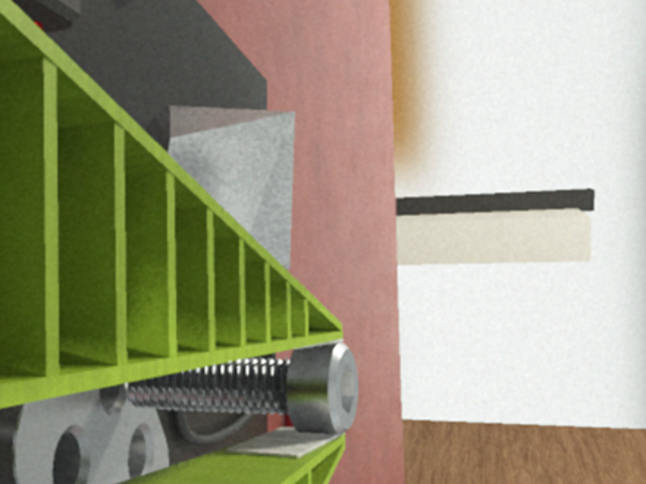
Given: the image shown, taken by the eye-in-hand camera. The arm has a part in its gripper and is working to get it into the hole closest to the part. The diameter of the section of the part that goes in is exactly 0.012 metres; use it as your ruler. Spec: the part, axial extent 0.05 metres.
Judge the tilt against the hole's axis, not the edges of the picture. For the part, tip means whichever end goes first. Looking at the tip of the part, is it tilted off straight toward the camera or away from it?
Away
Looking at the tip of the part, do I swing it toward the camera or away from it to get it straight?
Toward
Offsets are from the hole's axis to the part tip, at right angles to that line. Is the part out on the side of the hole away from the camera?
Yes
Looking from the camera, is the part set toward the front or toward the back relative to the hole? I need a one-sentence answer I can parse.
It is set toward the back.
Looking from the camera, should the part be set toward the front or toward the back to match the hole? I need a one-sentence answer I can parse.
It should be set toward the front.
